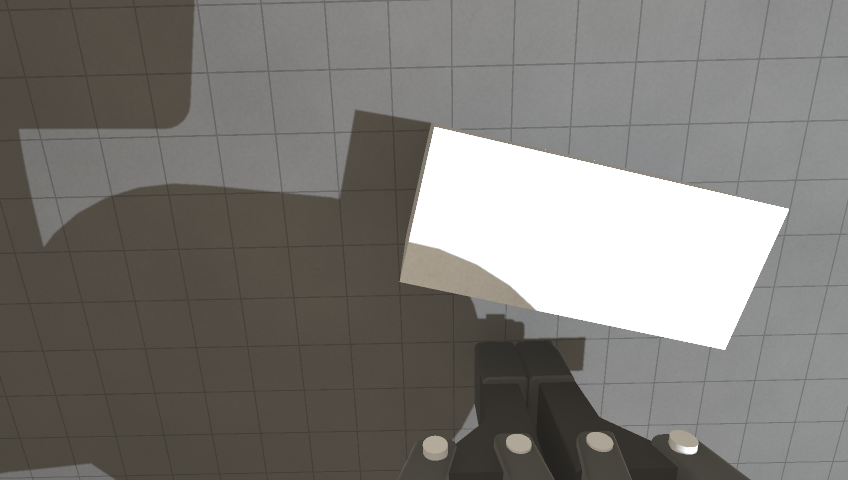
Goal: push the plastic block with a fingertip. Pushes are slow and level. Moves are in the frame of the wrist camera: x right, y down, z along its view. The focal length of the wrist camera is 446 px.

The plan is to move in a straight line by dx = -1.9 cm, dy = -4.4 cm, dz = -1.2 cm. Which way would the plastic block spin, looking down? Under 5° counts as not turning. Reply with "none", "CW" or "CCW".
CW
